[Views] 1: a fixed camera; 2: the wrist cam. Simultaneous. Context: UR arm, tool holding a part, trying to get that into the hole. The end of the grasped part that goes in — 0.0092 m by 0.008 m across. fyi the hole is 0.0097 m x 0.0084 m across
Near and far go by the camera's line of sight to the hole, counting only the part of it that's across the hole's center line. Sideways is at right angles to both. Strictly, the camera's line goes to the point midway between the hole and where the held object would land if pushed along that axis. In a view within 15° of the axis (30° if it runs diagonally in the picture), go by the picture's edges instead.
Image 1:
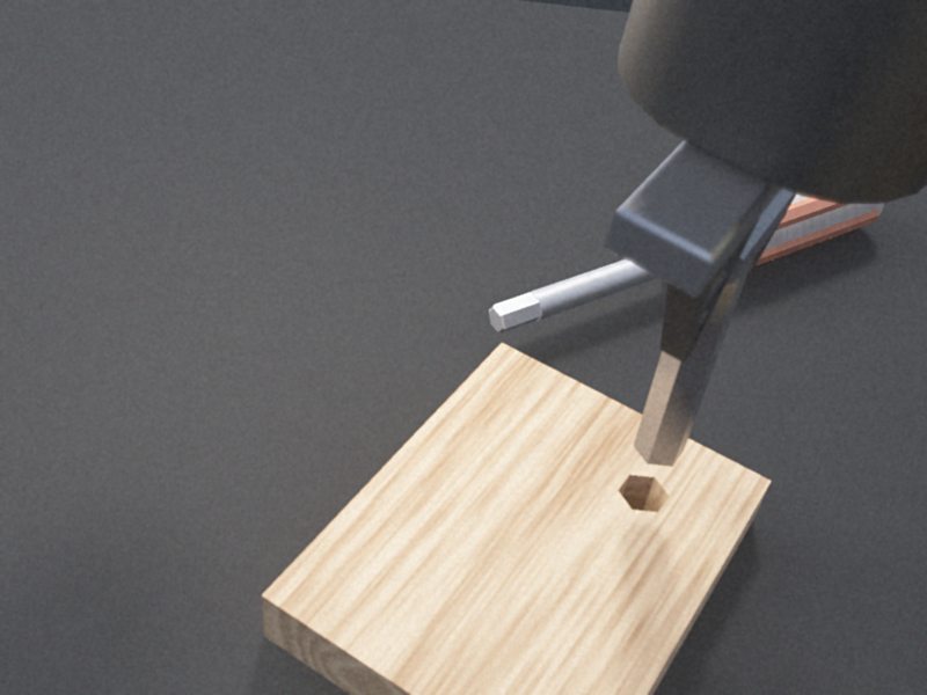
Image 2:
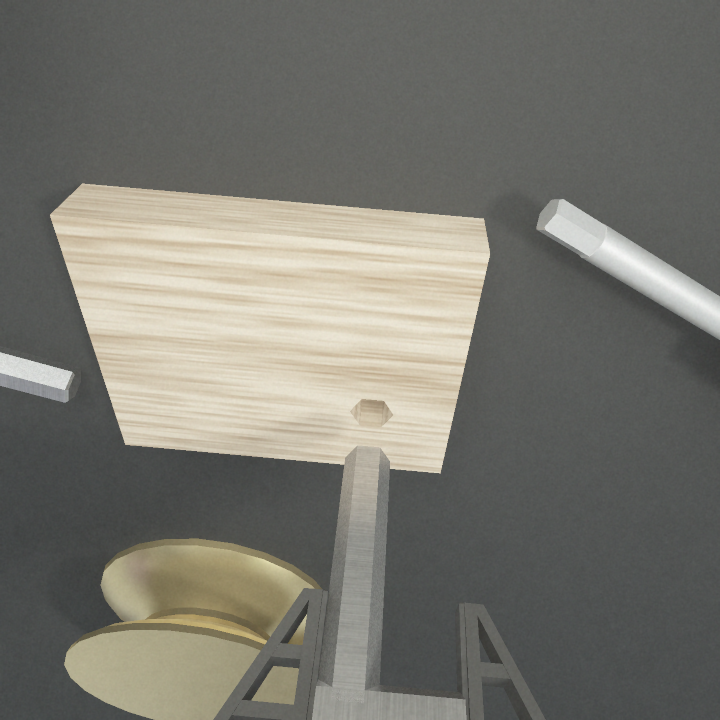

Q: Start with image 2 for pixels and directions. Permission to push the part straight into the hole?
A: Yes. It's lined up and straight, so guide it straight in.
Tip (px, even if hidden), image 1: (657, 450)
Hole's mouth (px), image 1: (643, 493)
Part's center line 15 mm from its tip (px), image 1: (676, 393)
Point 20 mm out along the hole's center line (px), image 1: (667, 422)
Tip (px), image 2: (367, 457)
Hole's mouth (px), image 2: (371, 413)
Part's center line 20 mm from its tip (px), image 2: (360, 544)
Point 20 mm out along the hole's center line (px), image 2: (365, 487)
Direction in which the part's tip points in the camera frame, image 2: [0.06, -0.65, 0.76]
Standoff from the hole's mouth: 12 mm
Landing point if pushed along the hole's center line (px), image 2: (371, 413)
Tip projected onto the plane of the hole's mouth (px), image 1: (643, 493)
